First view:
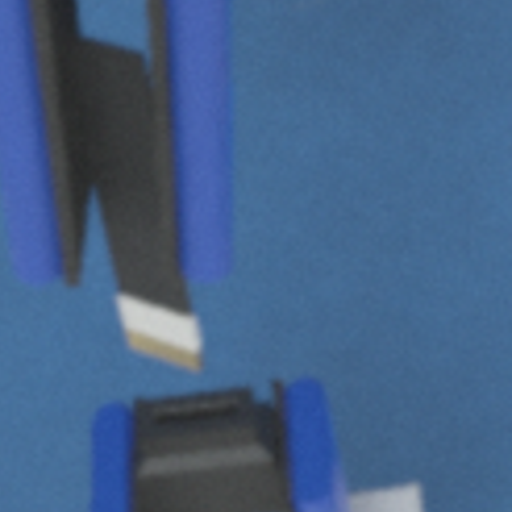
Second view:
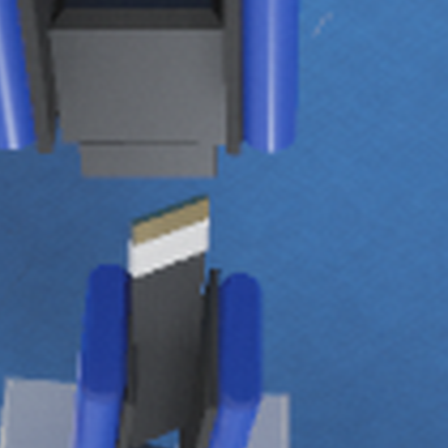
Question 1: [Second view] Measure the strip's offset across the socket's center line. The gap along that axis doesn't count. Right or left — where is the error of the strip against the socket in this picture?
Right
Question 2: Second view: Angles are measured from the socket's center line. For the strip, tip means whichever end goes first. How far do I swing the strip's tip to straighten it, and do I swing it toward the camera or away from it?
5°, away from the camera
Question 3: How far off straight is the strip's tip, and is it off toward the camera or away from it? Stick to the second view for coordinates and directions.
5°, toward the camera
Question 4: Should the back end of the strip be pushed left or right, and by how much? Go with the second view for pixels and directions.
Right, 3°
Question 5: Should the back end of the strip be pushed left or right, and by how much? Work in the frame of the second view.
Right, 3°
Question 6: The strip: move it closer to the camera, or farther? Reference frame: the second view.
Closer
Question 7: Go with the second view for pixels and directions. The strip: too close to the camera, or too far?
Too far
